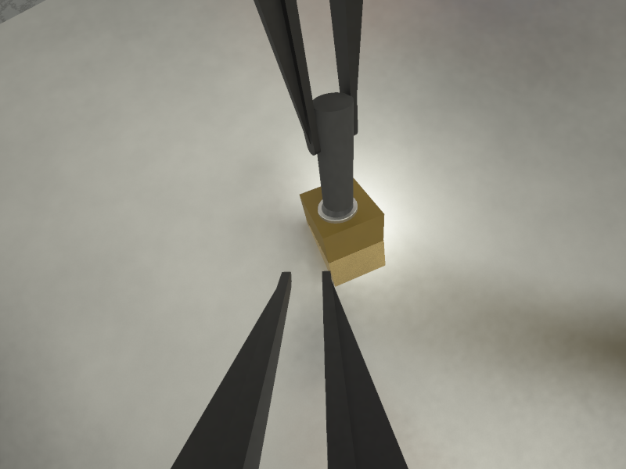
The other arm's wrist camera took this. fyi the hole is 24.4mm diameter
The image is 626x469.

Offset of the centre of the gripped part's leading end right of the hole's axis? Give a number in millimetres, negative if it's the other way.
+1
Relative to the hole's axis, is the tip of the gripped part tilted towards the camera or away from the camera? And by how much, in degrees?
2° away
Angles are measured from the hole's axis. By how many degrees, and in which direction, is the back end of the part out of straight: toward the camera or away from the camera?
2°, toward the camera
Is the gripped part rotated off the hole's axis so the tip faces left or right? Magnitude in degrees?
4° left
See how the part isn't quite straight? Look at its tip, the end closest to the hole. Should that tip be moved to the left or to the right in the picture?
Right
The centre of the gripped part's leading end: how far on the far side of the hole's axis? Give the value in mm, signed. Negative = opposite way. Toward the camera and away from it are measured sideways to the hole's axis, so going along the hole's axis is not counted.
0
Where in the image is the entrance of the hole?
(337, 206)
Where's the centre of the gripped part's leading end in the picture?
(337, 200)
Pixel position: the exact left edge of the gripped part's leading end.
(322, 202)
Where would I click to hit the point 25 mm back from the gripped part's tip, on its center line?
(336, 173)
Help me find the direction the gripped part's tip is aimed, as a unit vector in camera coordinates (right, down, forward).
[0.11, 0.64, 0.76]
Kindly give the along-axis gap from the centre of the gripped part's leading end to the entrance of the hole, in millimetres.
5
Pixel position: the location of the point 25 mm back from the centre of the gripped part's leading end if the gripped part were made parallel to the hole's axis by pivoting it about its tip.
(333, 173)
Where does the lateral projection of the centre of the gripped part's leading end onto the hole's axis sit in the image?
(336, 201)
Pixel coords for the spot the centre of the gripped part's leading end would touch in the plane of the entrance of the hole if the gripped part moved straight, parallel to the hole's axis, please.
(338, 205)
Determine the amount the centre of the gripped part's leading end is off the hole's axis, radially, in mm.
1
